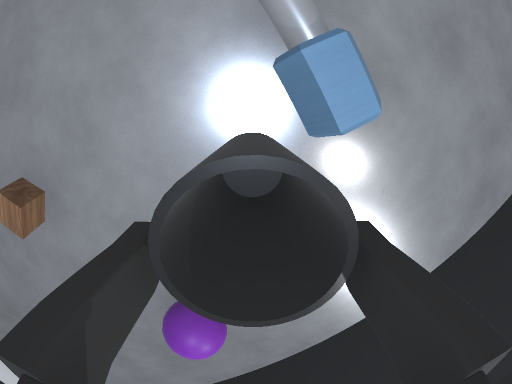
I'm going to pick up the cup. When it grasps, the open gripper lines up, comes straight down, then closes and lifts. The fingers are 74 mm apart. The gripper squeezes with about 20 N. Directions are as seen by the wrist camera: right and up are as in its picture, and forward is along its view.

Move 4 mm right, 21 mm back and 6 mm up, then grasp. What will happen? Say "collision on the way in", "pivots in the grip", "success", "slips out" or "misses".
success

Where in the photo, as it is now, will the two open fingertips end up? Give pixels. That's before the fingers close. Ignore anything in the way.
(147, 242) and (373, 240)

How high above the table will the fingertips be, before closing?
88 mm
